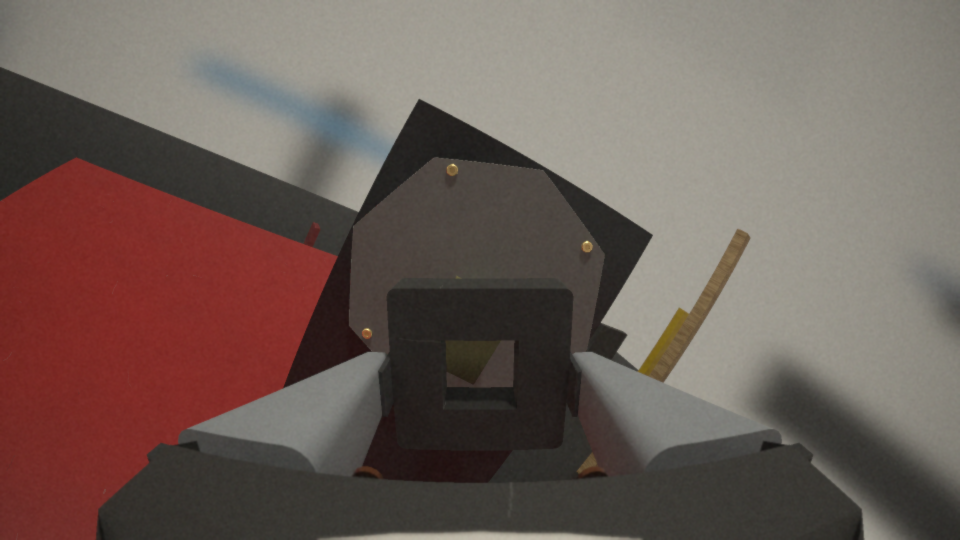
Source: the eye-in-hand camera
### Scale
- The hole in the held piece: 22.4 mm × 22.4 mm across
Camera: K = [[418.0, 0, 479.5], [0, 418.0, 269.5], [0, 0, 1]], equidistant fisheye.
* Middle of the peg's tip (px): [461, 349]
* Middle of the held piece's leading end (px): [479, 356]
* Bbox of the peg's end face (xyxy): [422, 311, 502, 384]
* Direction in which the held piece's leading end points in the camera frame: [0.00, -0.16, 0.99]
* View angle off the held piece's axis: 21°
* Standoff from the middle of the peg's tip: 9.0 mm
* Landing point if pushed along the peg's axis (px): [479, 346]
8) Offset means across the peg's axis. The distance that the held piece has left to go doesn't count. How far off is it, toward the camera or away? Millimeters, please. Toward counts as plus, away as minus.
+1.5 mm
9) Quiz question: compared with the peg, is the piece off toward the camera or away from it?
Toward it
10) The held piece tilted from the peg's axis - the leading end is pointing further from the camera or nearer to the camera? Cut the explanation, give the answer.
Further
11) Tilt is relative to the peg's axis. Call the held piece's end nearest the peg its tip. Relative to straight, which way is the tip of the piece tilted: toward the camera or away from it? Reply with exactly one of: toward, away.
away
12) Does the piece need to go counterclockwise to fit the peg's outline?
No
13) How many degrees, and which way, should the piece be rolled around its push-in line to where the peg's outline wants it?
29° clockwise.
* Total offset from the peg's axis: 6.4 mm
